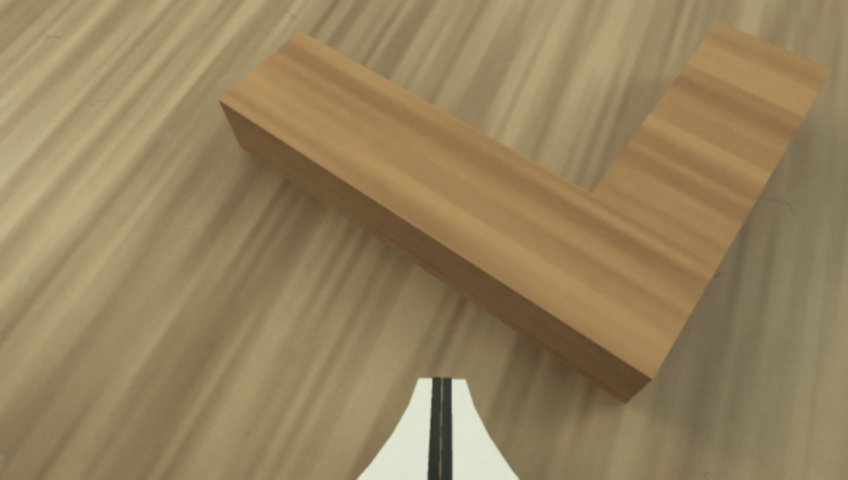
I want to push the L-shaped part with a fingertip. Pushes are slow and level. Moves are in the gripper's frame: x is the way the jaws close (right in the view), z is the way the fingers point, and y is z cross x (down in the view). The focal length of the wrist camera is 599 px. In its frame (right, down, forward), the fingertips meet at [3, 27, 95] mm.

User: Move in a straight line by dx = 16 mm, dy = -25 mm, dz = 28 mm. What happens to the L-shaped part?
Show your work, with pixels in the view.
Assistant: The push goes from [441, 412] to [530, 210].
In the view, it goes mostly up.
The center of mass is at [541, 180].
The push's line passes through the center of mass.
Pushing up, through the center of mass, slides it with almost no turn.
Answer: It slides along with almost no turn.
